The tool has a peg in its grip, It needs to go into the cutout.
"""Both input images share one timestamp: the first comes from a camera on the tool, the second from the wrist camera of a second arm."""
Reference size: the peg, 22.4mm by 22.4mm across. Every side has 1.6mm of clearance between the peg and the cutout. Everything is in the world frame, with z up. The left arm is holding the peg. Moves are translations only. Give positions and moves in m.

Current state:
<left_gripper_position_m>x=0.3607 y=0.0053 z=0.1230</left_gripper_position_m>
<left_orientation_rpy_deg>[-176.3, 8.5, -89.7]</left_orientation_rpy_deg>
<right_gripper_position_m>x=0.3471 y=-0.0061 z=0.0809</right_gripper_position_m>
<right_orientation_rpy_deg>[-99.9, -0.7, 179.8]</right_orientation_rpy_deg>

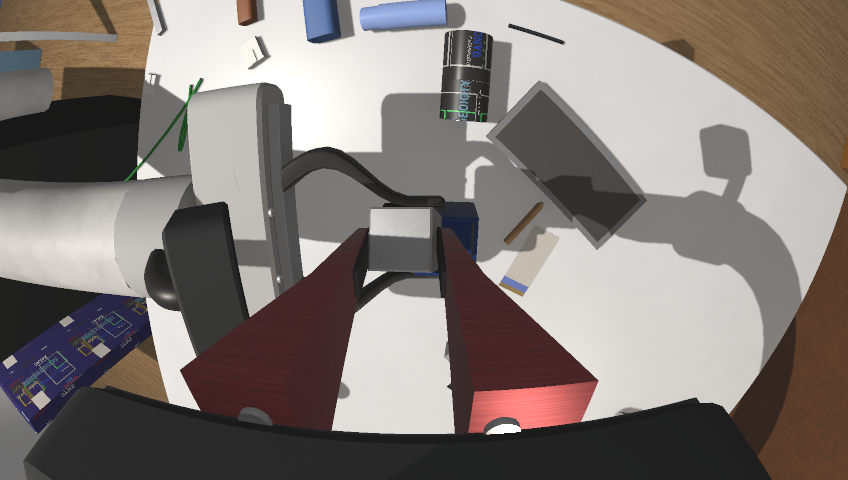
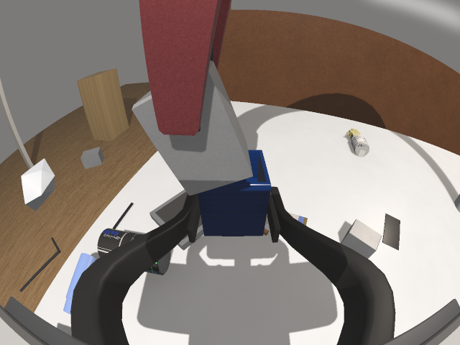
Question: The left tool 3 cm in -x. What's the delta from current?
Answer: x=-0.0300 y=0.0000 z=0.0000
